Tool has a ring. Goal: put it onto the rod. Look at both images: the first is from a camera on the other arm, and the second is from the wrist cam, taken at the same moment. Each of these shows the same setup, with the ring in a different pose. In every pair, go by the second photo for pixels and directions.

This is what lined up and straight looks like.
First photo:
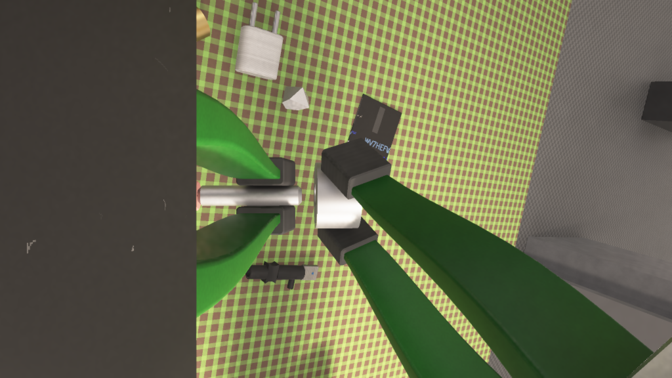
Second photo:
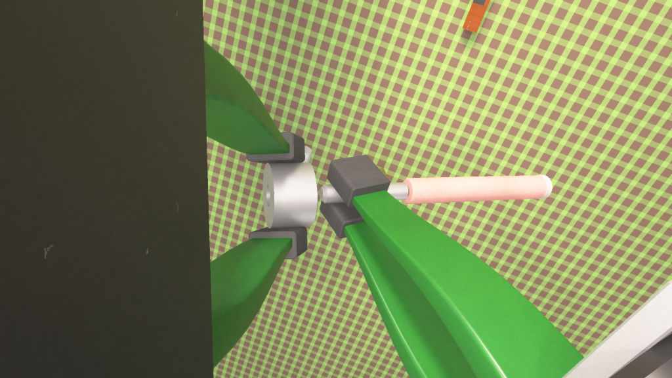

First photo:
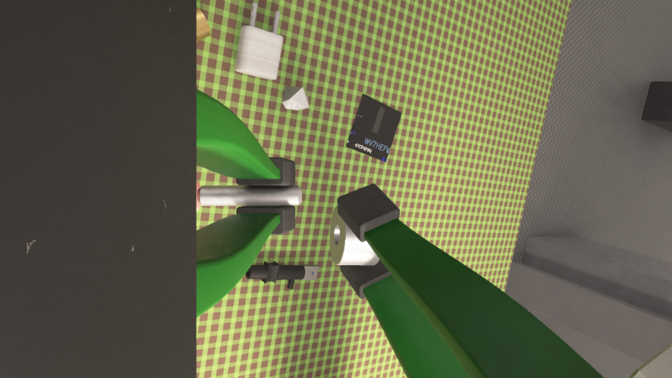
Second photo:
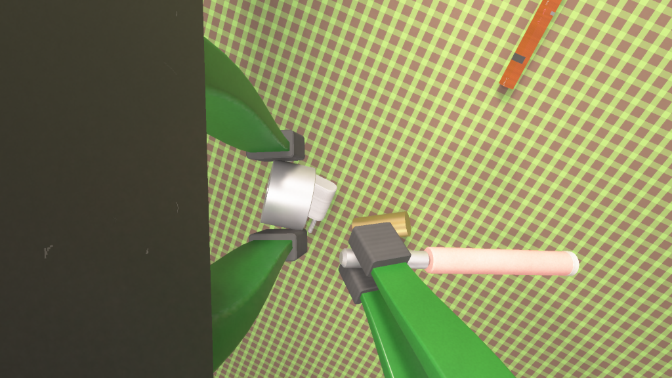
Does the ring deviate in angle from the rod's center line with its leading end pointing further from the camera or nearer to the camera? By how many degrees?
4° nearer
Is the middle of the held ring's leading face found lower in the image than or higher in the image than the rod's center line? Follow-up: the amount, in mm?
23.5 mm higher
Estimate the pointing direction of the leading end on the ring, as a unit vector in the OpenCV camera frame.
[0.96, 0.21, 0.18]

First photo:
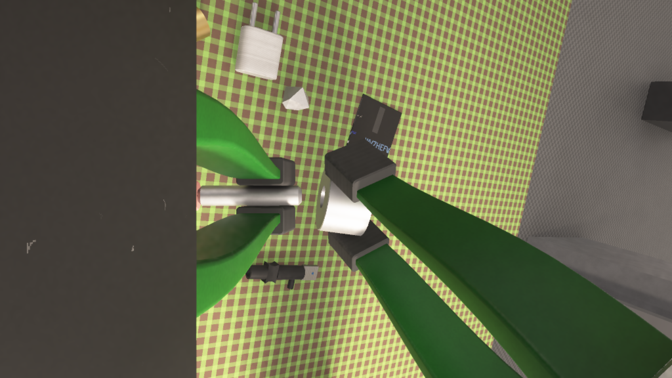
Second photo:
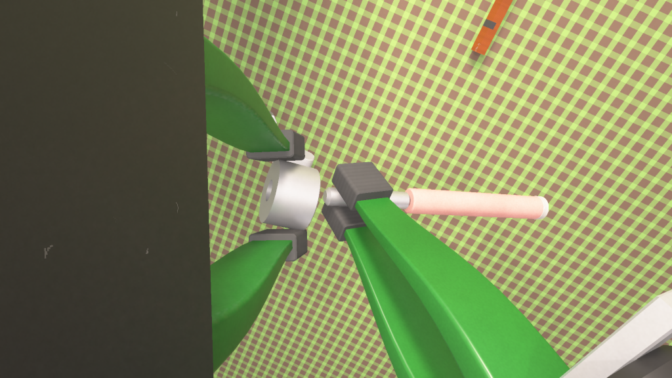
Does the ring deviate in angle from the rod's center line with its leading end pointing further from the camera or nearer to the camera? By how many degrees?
1° further
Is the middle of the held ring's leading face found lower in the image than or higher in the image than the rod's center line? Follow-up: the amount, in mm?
1.9 mm lower
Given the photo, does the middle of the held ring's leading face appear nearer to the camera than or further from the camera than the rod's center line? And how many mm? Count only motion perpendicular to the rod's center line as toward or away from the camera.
2.9 mm nearer
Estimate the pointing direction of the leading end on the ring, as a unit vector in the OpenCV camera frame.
[0.91, 0.23, 0.35]
